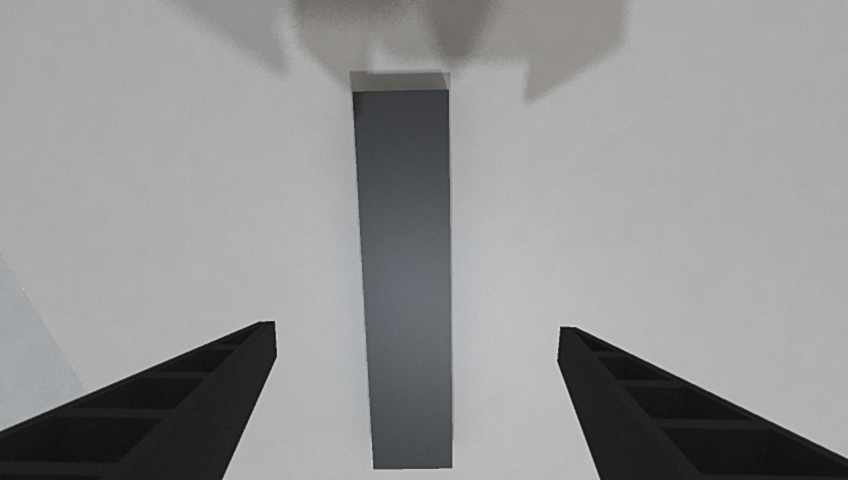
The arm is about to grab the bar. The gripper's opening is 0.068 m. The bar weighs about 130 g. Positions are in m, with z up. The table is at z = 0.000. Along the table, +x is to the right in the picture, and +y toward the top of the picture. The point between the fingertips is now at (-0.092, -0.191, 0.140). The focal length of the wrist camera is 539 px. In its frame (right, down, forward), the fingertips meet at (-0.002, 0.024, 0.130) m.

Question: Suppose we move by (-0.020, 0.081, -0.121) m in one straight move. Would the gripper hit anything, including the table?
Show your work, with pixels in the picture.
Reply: Path of the gripper's tip: (417, 341) to (374, 35)
Height above the table: 0.140 m to 0.019 m
Nothing is in the way.
Answer: No.

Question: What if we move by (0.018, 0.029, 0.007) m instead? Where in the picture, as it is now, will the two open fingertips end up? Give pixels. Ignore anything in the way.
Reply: (341, 229) and (660, 235)

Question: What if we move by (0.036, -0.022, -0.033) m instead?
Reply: (424, 356) and (644, 360)

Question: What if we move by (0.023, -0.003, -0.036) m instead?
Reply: (384, 297) and (606, 301)

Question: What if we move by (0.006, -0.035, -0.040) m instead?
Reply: (336, 383) and (543, 387)

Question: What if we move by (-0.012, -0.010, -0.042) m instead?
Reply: (275, 310) and (487, 314)

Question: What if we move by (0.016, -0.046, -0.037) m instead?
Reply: (366, 417) and (573, 421)
